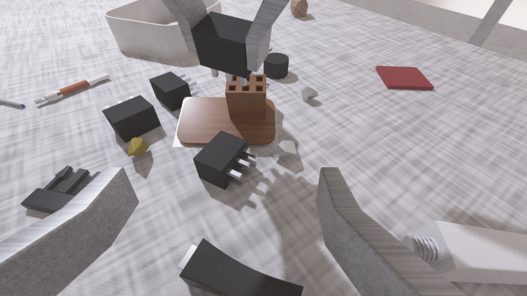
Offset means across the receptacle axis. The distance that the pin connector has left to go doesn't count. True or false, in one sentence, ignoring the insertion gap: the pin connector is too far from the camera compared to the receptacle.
False, it is not too far from the camera.

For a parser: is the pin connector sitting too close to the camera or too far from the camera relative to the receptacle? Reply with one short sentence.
It is too close to the camera.

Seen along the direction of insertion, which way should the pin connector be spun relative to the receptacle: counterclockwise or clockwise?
It should be spun counterclockwise.

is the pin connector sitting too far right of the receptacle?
no

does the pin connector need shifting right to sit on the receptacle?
yes
